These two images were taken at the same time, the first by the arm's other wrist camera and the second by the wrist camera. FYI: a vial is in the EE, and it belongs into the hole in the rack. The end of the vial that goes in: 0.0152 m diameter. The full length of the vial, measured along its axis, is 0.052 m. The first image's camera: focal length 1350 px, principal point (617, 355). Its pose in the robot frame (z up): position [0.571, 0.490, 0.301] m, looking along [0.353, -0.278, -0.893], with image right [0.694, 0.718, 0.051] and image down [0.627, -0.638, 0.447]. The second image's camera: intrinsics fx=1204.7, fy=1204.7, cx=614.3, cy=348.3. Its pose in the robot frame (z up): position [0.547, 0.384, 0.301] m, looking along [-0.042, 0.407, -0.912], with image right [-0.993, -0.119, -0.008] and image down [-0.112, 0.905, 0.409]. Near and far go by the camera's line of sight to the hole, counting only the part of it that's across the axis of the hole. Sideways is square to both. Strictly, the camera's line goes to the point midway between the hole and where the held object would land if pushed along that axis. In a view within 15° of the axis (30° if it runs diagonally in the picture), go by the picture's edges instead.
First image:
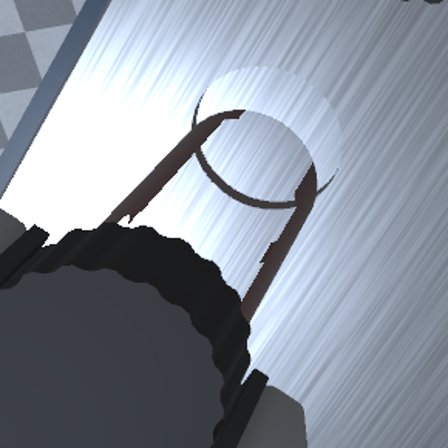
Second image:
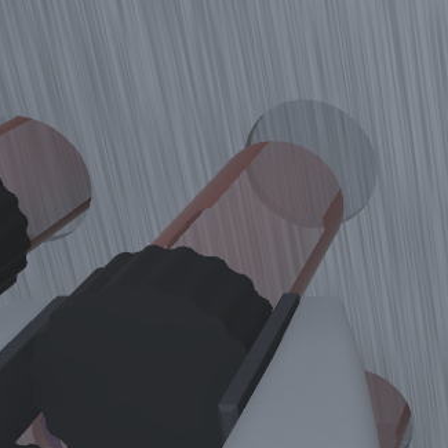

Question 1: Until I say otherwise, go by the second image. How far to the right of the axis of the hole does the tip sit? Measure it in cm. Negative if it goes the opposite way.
-0.02
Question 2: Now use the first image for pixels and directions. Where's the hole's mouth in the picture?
(267, 139)
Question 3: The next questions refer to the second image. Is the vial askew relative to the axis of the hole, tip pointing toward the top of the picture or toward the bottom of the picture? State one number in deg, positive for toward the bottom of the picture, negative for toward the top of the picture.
-1
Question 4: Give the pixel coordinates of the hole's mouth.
(310, 165)
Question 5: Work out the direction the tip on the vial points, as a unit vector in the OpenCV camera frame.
[-0.03, -0.42, 0.91]
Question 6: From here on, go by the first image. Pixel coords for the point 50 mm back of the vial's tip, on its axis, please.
(103, 373)
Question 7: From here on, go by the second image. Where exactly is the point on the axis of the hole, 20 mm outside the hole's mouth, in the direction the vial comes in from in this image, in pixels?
(270, 211)
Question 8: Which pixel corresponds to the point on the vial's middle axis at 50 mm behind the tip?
(152, 379)
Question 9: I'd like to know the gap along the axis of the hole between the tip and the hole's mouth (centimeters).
1.37 cm
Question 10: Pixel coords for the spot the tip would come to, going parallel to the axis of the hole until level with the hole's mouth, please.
(309, 168)
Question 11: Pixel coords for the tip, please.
(282, 199)
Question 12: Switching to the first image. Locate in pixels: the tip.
(248, 175)
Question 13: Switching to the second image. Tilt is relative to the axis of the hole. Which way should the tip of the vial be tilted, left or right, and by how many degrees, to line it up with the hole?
Right, 2 degrees
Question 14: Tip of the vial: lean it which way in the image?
Right
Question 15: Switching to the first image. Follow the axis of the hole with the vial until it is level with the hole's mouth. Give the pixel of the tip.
(271, 137)
